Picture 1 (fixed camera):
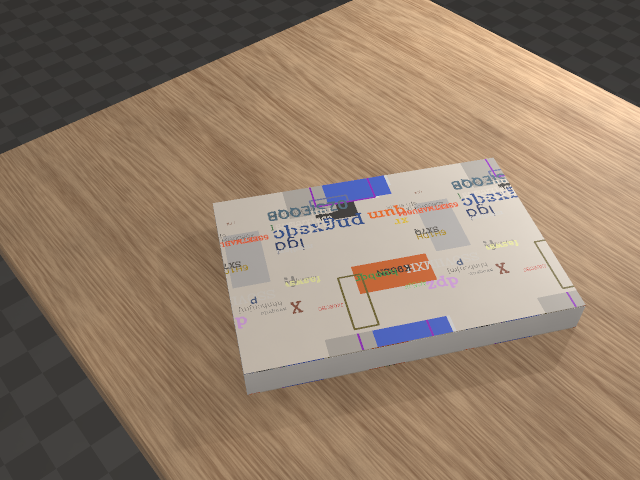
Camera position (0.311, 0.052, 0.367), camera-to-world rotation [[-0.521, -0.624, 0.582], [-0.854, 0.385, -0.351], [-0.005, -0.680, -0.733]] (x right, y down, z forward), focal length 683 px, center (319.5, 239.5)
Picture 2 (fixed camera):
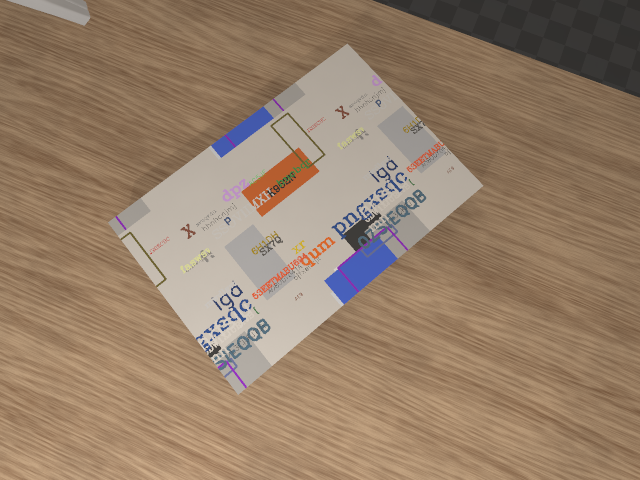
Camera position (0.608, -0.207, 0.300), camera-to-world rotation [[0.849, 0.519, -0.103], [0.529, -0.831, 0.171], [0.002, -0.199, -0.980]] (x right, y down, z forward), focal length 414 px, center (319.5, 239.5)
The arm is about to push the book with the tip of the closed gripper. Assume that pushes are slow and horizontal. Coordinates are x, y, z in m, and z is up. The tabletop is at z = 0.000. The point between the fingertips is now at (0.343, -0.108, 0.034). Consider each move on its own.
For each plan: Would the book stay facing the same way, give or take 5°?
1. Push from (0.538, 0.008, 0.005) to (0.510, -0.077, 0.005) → No.
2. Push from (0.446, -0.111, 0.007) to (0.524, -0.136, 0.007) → Yes.
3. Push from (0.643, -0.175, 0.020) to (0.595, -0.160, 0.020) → Yes.
